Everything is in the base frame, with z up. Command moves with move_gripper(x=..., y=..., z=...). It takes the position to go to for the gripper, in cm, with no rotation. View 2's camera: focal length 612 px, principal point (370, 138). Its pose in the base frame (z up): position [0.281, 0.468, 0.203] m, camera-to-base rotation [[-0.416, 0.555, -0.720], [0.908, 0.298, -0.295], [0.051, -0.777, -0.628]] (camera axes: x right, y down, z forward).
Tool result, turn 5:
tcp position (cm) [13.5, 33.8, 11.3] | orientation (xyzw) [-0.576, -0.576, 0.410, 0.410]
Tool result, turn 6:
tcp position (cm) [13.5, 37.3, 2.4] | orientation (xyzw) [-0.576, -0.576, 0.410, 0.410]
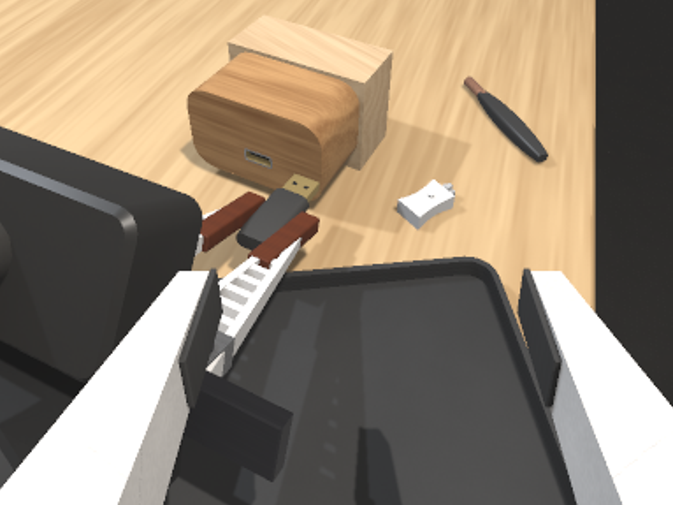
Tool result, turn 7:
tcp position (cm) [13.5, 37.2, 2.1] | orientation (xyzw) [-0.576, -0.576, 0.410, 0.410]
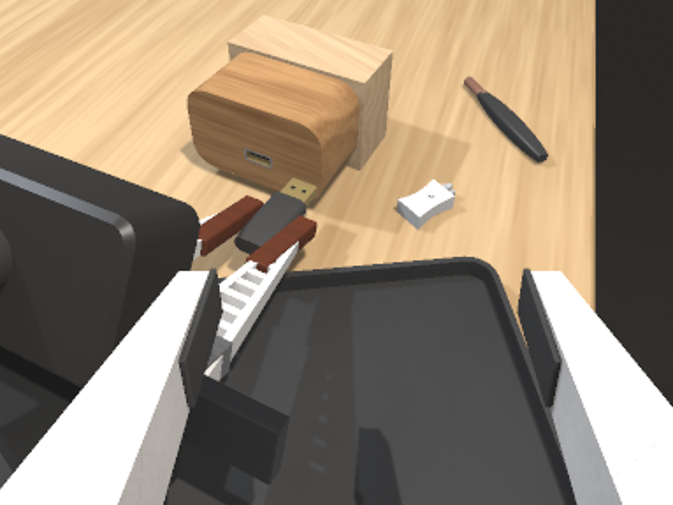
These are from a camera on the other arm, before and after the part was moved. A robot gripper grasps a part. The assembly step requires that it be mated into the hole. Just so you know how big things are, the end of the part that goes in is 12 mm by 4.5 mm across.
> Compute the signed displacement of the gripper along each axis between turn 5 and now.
[0.0, 3.4, -9.2]
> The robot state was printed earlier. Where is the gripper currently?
[13.5, 37.2, 2.1]
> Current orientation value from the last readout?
[-0.576, -0.576, 0.410, 0.410]
